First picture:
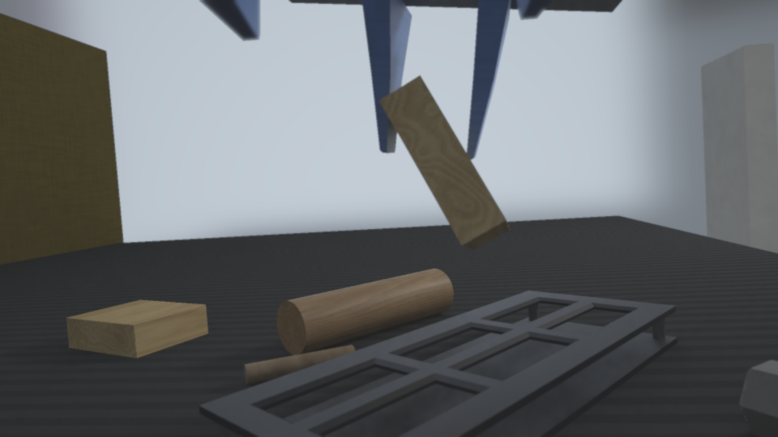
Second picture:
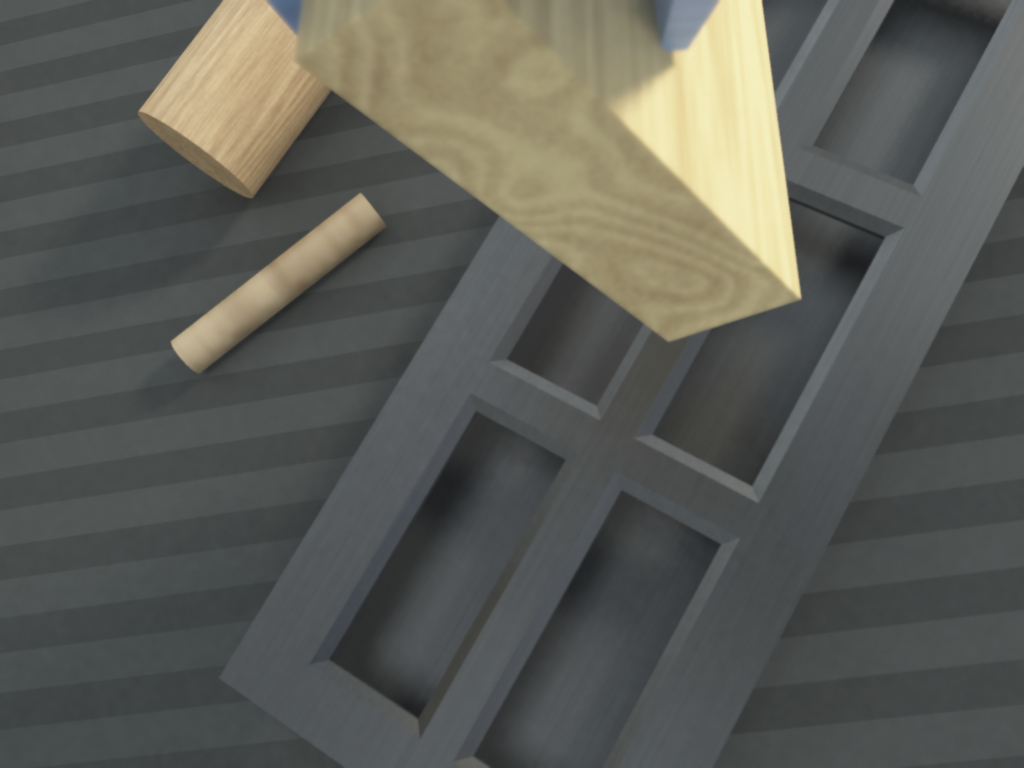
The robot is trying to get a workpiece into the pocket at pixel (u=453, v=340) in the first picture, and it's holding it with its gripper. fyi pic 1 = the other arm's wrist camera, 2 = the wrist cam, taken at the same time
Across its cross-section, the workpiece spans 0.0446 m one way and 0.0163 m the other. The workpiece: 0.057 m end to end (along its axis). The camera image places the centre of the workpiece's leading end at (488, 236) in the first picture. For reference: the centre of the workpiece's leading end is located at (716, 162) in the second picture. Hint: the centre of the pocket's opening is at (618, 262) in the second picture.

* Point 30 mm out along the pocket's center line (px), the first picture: (449, 261)
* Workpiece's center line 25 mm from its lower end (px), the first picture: (453, 177)
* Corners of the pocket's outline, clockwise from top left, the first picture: (395, 352), (471, 323), (507, 329), (431, 361)
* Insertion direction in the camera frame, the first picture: [0.07, 1.00, 0.05]
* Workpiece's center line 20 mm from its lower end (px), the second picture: (630, 67)
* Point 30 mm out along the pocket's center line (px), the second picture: (599, 175)
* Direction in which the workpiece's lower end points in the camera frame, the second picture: [0.62, 0.35, 0.71]
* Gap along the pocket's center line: 39.0 mm
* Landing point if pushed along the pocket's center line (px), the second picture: (714, 281)
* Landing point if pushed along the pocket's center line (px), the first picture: (494, 344)
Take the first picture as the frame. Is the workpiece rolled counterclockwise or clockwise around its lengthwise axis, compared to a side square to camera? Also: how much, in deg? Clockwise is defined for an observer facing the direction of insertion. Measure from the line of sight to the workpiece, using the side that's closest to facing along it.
Clockwise, 2°
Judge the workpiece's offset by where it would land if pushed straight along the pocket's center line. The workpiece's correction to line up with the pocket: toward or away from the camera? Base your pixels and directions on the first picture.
Away
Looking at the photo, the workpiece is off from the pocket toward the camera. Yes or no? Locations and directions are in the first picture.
Yes
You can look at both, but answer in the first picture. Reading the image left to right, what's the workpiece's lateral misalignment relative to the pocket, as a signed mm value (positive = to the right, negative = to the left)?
+14.7 mm
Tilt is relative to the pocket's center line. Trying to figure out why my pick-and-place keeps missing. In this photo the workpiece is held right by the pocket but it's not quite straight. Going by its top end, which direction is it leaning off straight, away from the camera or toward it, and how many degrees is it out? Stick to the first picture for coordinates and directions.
Away from the camera, 12°
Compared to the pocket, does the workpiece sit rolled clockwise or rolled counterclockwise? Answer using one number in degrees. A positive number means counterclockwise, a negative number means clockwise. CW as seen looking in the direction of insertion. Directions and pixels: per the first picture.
34
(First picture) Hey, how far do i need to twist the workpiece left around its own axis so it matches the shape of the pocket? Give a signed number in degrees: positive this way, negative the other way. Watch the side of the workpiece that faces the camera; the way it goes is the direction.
34
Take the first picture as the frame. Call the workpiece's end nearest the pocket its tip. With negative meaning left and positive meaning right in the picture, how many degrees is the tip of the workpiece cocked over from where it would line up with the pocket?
26°
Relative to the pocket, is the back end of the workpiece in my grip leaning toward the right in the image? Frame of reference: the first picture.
No
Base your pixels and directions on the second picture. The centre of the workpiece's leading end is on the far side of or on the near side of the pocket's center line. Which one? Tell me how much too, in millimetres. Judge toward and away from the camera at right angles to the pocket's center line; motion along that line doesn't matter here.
Near side, 5.3 mm
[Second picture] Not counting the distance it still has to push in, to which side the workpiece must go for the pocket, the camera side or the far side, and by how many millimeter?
To the far side, 5.3 mm.
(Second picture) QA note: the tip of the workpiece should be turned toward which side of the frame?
Left
